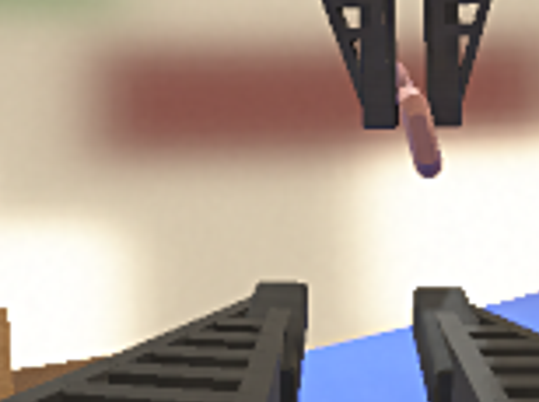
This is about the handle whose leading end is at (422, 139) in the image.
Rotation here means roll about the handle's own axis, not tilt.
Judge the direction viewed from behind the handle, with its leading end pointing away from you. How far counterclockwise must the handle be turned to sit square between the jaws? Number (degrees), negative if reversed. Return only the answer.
12
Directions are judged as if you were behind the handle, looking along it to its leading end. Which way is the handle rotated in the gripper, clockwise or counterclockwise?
Clockwise
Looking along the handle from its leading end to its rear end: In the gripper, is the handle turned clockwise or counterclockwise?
Counterclockwise
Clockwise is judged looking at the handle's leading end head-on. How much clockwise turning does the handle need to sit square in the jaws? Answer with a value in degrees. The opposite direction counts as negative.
12
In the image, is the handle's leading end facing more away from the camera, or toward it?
Toward
